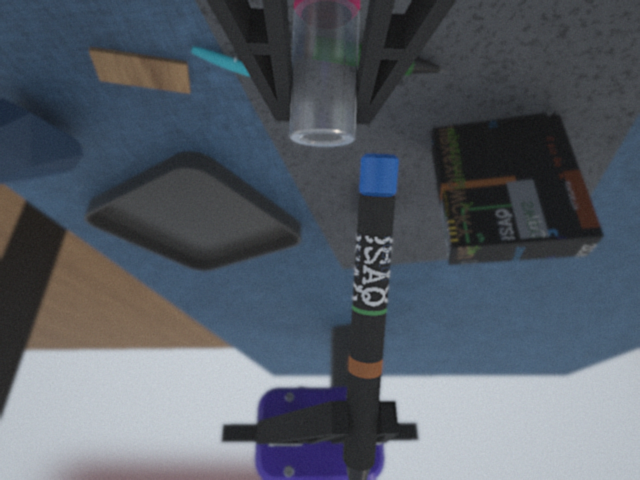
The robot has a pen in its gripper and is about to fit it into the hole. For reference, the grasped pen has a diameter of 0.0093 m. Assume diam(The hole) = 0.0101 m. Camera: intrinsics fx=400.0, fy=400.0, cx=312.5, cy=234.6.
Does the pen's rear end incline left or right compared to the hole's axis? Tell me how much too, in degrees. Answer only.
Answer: left, 1.4°

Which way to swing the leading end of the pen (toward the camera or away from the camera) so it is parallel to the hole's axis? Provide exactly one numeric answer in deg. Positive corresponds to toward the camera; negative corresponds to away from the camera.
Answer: -10.3

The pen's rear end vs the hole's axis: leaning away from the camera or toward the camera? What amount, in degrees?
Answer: away, 10.3°

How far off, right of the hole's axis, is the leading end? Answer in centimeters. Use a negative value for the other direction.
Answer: +1.46

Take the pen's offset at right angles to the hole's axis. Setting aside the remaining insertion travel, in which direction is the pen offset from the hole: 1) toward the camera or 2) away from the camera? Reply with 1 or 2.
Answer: 2

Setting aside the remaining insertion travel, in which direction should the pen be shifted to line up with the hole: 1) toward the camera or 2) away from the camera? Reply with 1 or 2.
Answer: 1
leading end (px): [380, 154]
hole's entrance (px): [322, 139]
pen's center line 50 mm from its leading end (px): [367, 340]
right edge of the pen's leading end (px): [394, 154]
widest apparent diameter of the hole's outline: 40 px
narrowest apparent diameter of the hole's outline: 10 px
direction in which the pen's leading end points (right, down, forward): [0.04, -0.98, -0.17]
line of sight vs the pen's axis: 88.2°
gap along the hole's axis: 0.30 cm
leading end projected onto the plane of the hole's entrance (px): [380, 142]
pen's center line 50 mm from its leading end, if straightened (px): [373, 352]
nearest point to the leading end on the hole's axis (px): [322, 151]
